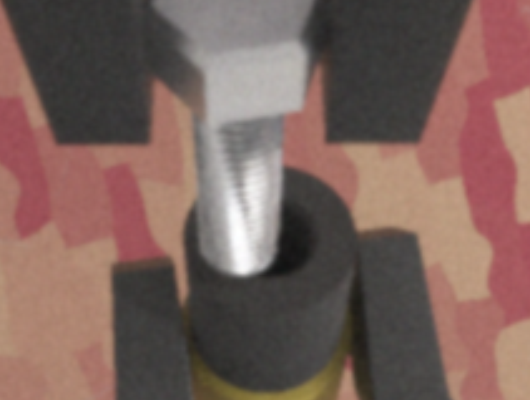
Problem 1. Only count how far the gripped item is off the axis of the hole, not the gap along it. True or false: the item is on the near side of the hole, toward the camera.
True

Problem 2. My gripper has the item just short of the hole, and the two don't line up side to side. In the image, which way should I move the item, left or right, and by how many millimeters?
Right, 3.3 mm
